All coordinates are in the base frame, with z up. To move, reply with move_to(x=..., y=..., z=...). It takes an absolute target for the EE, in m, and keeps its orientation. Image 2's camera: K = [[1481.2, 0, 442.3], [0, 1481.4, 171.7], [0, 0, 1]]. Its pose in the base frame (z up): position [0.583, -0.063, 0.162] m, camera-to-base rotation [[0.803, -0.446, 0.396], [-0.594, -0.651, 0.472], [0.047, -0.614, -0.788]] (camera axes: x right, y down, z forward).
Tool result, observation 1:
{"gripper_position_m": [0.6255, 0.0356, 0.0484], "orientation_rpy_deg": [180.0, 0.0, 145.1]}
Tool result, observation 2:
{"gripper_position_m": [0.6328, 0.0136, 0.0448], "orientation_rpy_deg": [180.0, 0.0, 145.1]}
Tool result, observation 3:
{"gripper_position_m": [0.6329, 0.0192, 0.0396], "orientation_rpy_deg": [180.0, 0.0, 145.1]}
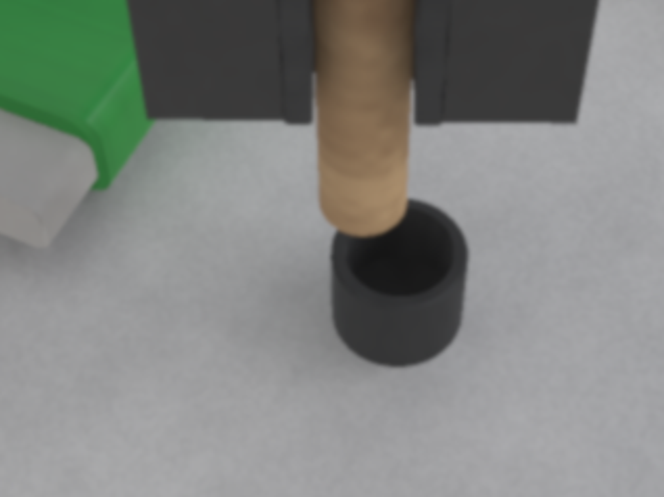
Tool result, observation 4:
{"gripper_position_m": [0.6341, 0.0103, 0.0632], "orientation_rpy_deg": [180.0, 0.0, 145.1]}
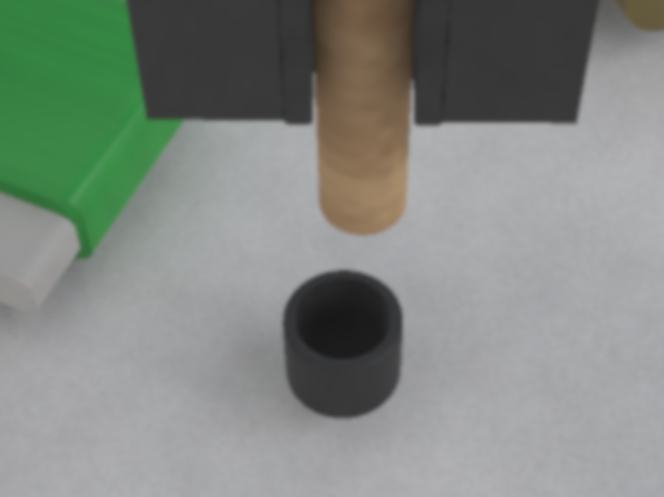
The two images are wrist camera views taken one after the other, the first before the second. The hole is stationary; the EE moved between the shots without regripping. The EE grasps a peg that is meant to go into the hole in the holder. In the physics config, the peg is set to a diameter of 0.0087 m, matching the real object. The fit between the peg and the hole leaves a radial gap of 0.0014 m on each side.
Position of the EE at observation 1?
[0.6255, 0.0356, 0.0484]
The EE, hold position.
move_to(x=0.6341, y=0.0103, z=0.0632)
